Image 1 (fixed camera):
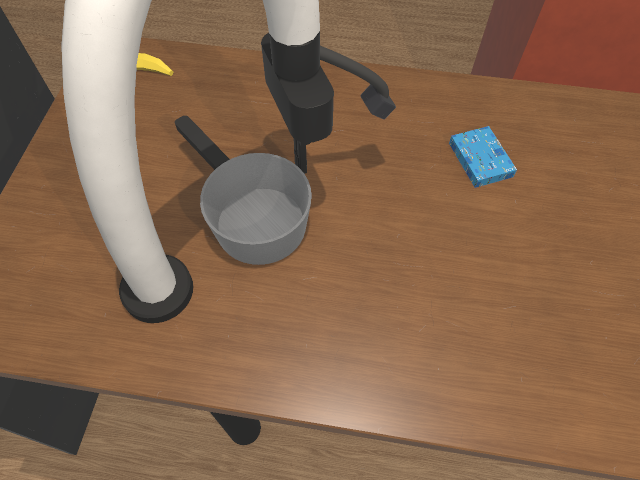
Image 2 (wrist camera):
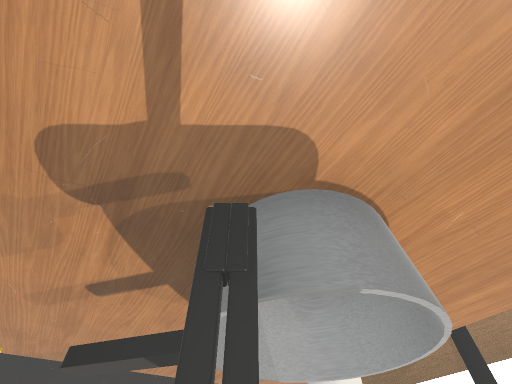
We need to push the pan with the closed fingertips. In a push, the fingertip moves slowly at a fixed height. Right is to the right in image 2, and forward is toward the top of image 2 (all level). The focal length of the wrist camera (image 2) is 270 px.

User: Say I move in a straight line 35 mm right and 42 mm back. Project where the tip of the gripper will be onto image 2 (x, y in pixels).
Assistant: (296, 260)

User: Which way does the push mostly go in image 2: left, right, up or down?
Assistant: right

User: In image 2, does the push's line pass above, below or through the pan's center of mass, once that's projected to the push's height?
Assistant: Above it

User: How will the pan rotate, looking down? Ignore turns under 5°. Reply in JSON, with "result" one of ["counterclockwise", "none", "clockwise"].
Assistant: {"result": "clockwise"}
